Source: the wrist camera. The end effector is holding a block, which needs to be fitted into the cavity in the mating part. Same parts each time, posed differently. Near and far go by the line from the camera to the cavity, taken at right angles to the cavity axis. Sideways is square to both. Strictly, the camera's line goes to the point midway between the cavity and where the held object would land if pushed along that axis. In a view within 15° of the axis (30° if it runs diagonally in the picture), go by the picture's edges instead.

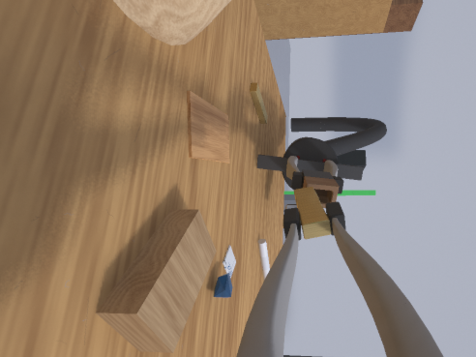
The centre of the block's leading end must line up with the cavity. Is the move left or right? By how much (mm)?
Right, 11 mm
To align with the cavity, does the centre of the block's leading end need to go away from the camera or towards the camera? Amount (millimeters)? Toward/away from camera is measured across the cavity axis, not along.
Away, 8 mm
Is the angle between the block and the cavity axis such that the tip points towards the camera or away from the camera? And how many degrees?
Away, 1°
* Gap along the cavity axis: 3 mm

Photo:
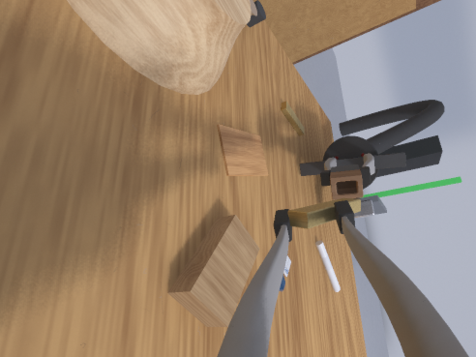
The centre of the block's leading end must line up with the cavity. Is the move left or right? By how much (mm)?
Left, 2 mm
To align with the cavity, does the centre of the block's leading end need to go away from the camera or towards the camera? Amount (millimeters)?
Towards, 5 mm
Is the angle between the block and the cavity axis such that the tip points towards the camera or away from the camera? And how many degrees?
Away, 16°
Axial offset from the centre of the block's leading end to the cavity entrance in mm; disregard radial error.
Hard to tell at this size: roughly 7 to 27 mm. A closer look would help.

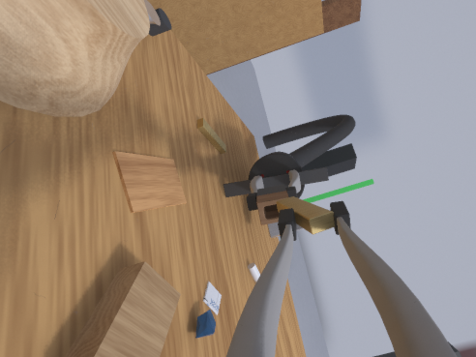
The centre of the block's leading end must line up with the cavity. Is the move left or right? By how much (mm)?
Left, 9 mm
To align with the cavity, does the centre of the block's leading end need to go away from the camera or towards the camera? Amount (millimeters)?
Away, 7 mm
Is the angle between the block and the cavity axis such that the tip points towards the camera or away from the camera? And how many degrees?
Away, 6°
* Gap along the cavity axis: 10 mm

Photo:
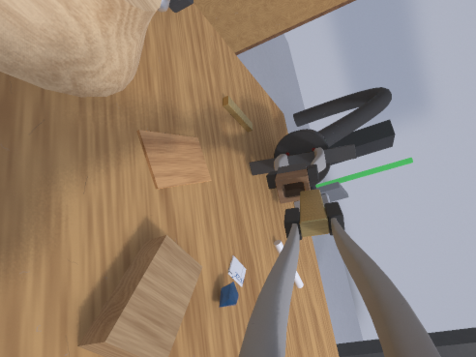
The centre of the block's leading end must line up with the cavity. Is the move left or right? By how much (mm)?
Left, 12 mm
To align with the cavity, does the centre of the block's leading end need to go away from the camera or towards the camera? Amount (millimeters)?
Towards, 3 mm
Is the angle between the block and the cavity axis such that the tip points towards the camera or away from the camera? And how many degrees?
Away, 6°
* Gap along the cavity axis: 5 mm

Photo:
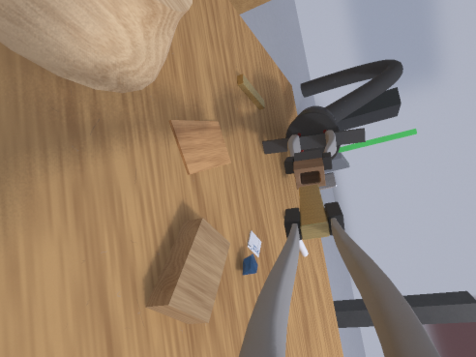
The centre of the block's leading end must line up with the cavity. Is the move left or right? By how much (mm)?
Right, 1 mm
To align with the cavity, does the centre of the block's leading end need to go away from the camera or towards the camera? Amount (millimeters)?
Away, 2 mm
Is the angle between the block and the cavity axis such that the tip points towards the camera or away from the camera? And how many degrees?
Away, 8°
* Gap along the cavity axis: 26 mm

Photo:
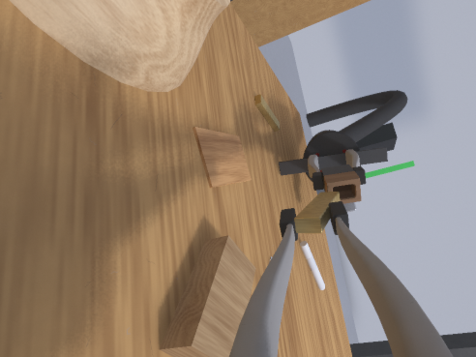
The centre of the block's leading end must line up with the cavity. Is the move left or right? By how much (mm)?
Right, 11 mm
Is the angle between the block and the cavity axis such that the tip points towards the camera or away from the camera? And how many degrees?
Away, 15°
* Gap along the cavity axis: 4 mm

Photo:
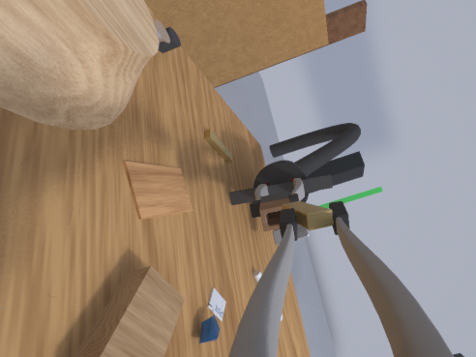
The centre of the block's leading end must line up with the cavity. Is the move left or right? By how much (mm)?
Left, 12 mm
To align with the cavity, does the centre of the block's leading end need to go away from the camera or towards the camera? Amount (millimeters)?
Away, 10 mm
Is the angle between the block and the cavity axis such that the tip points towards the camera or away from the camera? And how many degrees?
Away, 10°
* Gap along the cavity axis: 13 mm

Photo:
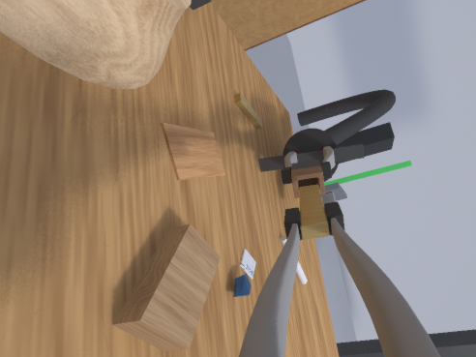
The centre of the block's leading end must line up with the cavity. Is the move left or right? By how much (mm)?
0 mm
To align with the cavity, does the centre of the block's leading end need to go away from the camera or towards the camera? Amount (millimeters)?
0 mm
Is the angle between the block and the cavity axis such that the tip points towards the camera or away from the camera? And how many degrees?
0°
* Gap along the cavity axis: 12 mm
